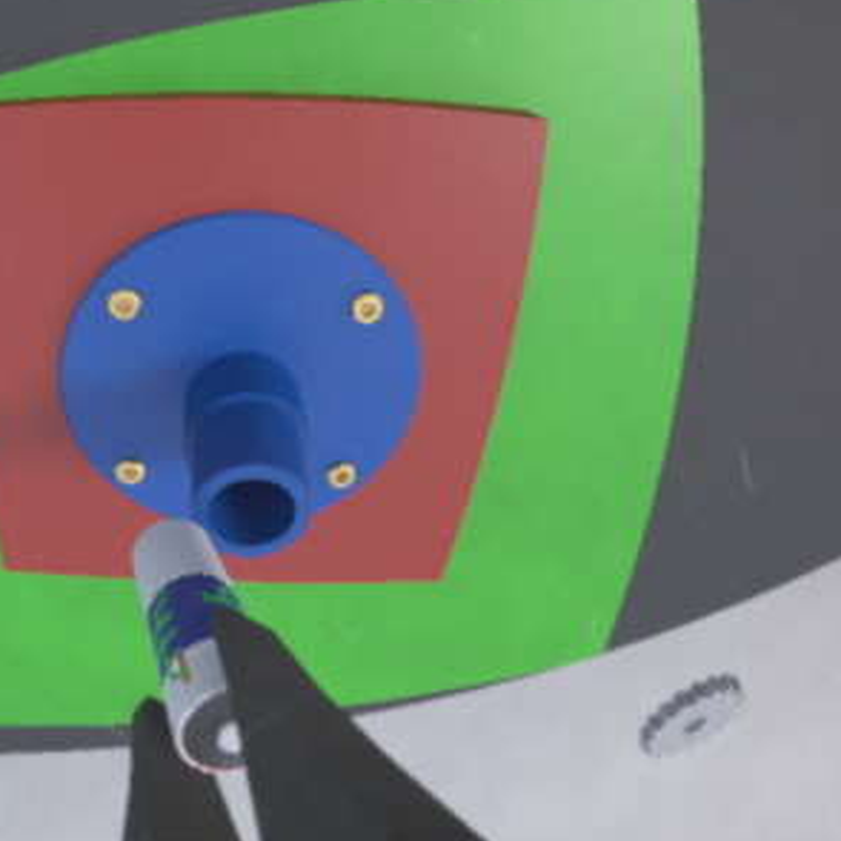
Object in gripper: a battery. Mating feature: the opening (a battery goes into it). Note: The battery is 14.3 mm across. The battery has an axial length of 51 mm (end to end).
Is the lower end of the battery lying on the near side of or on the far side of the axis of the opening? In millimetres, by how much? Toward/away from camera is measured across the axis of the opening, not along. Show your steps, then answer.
Tip at [171, 554], opening at [251, 513]
Gap along the axis ≈ 5.9 mm
Pushed straight in, it lands at [173, 531]
Its miss has a component of 16.7 px to the far side
Scale that way ≈ 4.04 px/mm
Offset = 16.7 / 4.04 = 4.1 mm
=> 4.1 mm to the far side
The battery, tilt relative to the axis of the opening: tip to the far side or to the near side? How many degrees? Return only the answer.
18 deg to the far side
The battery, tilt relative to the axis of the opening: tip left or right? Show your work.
Tip at [171, 554]
50 mm back along its center line: [234, 731]
If it were straight, that would be at [149, 810]
The difference has a component of 82.8 px right
At about 7.95 px/mm, that's 82.8 / 7.95 = 10.4 mm
Its tail end leans asin(10.4 / 50) = 12° that way, so its tip points left
=> Left
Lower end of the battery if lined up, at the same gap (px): [253, 536]
